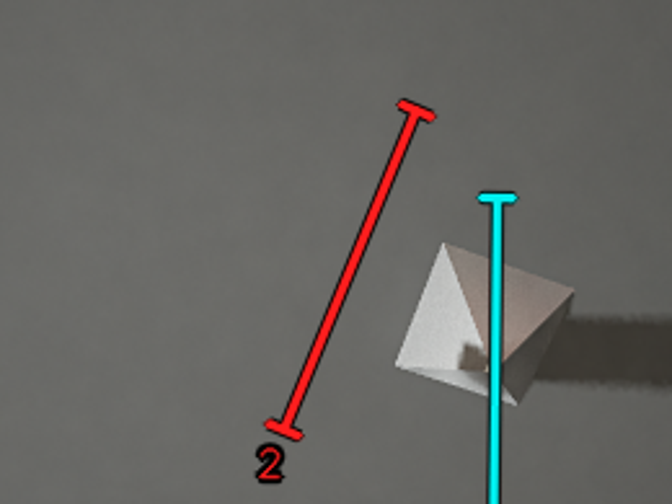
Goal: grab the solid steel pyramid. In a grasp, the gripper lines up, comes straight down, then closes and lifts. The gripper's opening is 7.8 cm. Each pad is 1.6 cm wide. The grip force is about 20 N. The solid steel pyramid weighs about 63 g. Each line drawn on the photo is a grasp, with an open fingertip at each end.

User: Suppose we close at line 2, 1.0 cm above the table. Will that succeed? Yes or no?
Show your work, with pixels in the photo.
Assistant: Open fingertips: (283, 429) and (416, 110)
Way in: clear.
Between the pads: nothing. They close 1.7 cm to the side of it.
Answer: No
